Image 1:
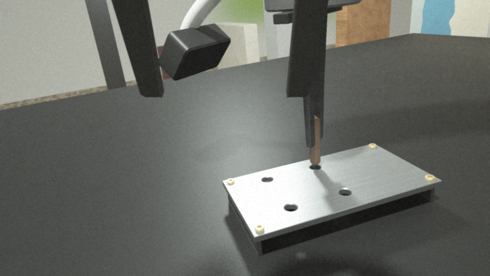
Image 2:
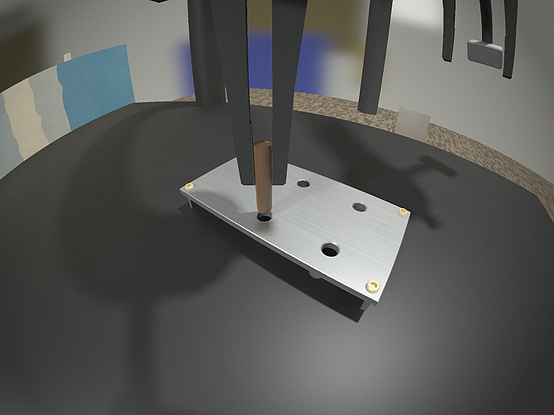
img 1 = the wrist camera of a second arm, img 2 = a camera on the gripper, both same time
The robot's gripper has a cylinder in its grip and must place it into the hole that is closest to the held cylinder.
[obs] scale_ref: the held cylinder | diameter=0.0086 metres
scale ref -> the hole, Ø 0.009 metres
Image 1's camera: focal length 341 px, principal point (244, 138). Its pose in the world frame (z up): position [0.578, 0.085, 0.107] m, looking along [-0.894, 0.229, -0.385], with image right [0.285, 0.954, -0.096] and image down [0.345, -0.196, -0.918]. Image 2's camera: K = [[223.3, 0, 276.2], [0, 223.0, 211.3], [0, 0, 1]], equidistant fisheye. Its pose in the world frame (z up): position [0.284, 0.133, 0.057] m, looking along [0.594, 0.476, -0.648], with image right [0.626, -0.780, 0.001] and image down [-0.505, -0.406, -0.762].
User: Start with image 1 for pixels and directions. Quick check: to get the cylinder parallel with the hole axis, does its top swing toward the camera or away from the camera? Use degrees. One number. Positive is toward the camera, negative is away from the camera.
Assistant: 0
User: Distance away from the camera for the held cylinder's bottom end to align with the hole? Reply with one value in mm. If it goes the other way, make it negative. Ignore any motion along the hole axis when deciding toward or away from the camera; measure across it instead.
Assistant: 0.2
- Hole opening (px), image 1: (315, 167)
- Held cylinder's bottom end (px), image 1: (315, 164)
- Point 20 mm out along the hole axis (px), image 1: (314, 144)
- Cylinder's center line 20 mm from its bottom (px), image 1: (314, 142)
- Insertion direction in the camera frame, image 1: [0.10, 0.92, 0.38]
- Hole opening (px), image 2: (264, 215)
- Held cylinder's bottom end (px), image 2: (264, 212)
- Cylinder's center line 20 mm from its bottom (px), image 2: (263, 182)
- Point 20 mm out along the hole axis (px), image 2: (263, 186)
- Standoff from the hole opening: 2.3 mm
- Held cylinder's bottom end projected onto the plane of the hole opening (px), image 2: (264, 215)
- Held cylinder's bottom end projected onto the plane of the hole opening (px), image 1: (315, 167)
